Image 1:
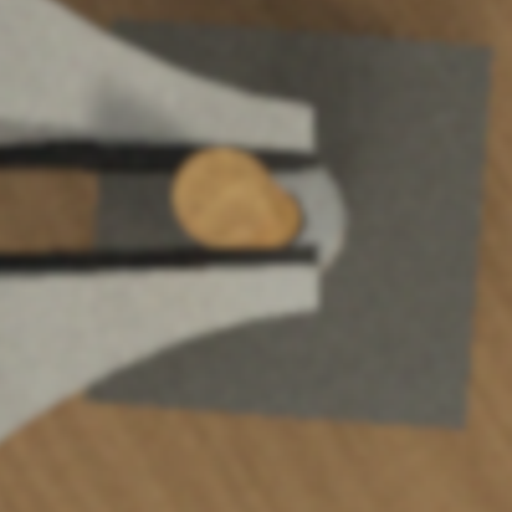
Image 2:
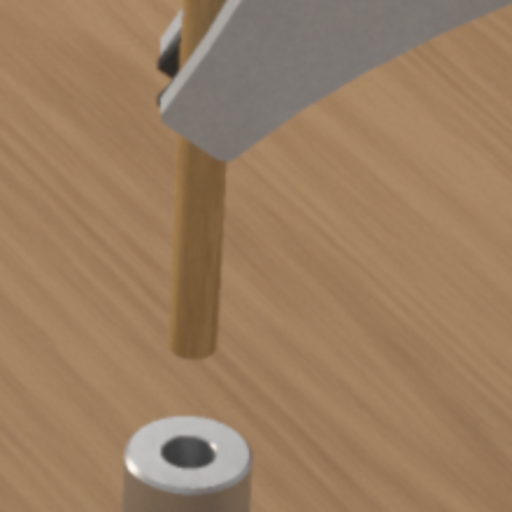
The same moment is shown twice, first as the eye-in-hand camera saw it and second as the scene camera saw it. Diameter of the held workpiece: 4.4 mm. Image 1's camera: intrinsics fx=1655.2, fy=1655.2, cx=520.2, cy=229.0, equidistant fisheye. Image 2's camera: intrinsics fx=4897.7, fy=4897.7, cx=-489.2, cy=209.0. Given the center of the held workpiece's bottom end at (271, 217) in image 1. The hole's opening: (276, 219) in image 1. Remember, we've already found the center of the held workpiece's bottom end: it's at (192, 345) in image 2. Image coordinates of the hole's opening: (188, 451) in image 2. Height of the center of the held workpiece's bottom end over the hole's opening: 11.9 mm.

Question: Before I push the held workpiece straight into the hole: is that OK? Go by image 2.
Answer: Yes. It's lined up and straight, so guide it straight in.
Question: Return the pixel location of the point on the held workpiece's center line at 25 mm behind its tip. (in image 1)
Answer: (254, 210)
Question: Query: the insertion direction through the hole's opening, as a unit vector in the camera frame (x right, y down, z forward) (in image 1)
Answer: [-0.11, 0.01, 0.99]
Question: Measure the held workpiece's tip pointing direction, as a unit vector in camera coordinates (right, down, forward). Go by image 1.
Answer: [-0.11, 0.01, 0.99]
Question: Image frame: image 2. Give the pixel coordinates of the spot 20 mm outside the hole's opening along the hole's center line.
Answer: (197, 271)
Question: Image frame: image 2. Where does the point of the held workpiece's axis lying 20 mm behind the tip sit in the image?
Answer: (201, 159)
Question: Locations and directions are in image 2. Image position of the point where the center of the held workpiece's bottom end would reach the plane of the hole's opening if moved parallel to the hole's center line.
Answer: (187, 451)
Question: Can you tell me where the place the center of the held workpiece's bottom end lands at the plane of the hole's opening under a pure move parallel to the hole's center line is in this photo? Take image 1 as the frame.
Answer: (277, 219)
